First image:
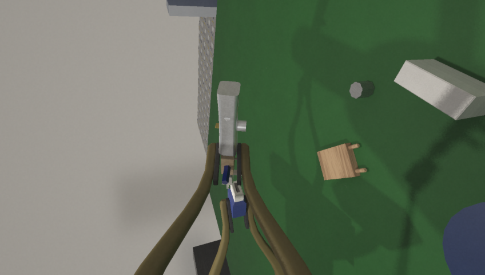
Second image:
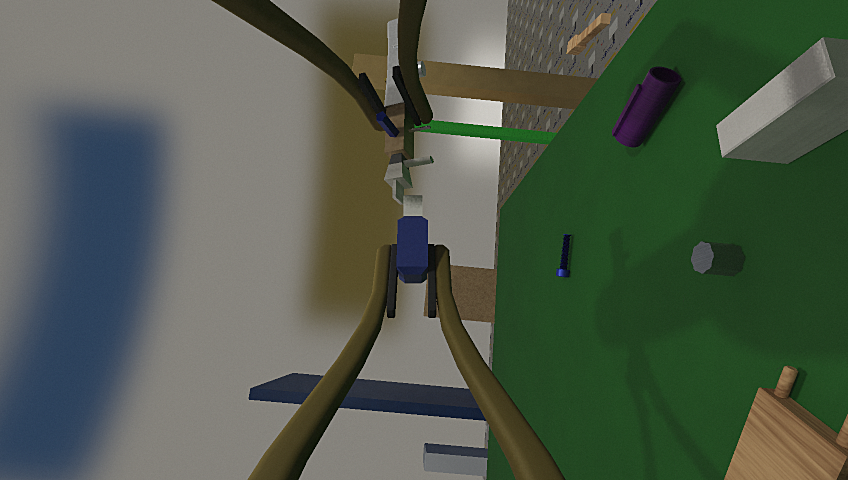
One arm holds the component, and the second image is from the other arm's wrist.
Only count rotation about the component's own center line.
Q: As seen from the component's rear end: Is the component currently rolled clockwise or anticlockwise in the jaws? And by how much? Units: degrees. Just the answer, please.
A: 5° clockwise
